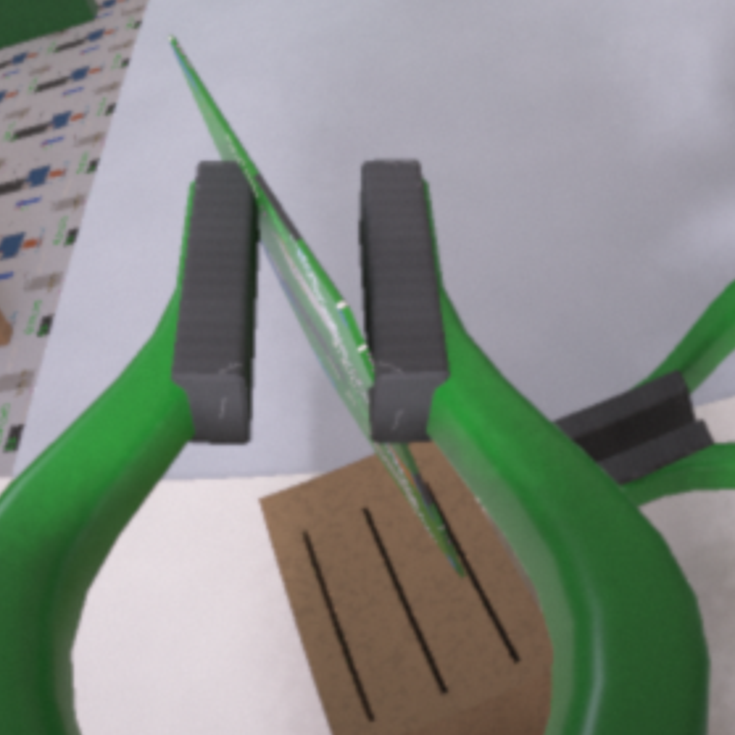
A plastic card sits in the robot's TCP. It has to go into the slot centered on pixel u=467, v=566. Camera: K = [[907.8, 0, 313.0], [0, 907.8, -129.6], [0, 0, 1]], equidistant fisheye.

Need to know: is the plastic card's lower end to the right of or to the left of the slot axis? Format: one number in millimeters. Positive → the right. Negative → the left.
-5.6
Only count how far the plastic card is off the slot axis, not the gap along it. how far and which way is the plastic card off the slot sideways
5.6 mm left
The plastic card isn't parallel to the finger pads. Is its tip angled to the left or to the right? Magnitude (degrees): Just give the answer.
14 deg right
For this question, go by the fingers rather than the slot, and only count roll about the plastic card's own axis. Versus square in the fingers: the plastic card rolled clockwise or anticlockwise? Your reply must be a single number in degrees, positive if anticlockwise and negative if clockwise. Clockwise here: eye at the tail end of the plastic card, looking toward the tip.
+25
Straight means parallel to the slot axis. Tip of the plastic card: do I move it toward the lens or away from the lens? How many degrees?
Toward the lens, 13°
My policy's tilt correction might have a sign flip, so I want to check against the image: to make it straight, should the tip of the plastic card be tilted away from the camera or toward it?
The tip should be tilted toward the camera.
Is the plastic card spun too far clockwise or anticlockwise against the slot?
anticlockwise
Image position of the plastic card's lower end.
[386, 464]
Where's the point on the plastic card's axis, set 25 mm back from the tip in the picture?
[356, 403]
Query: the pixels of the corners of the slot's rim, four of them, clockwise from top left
[423, 486], [428, 483], [519, 656], [512, 660]
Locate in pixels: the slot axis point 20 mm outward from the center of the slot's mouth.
[446, 521]
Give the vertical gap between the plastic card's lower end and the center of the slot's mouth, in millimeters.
45.2
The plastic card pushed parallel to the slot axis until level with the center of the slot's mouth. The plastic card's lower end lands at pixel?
[442, 576]
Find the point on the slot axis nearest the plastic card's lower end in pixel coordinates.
[415, 452]
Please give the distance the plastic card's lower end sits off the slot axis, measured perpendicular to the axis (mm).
5.6
